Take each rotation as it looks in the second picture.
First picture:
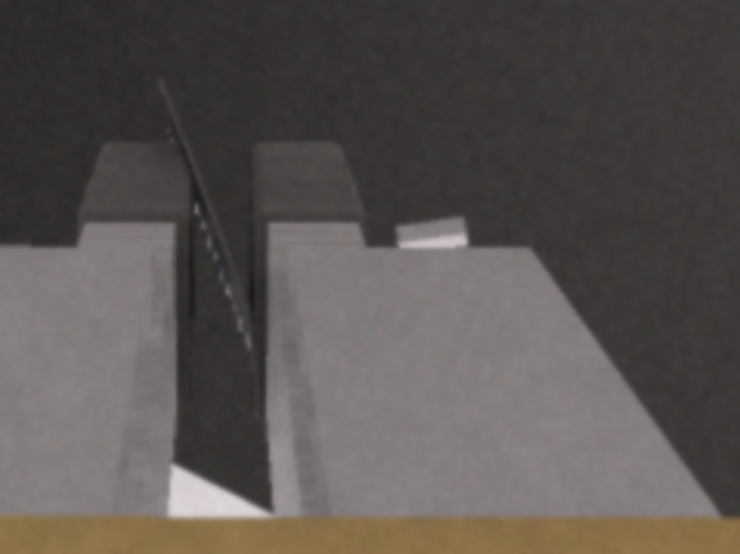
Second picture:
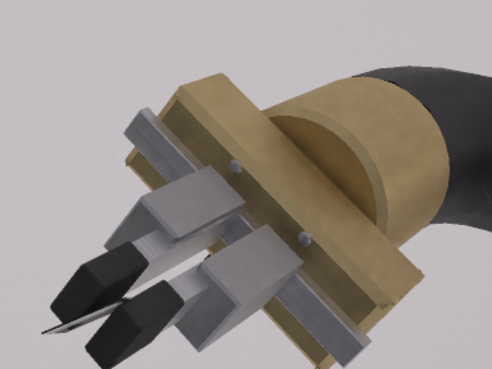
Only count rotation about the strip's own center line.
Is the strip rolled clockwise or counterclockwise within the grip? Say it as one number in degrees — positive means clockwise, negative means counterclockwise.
21
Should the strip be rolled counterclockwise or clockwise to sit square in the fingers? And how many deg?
counterclockwise, 21°
